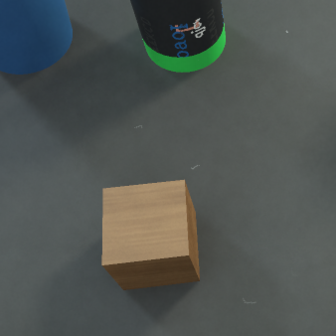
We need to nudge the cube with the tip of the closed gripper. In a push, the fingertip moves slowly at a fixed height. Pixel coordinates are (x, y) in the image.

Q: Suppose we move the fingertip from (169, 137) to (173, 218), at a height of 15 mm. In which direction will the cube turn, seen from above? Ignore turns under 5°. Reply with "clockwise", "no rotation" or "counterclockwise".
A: clockwise
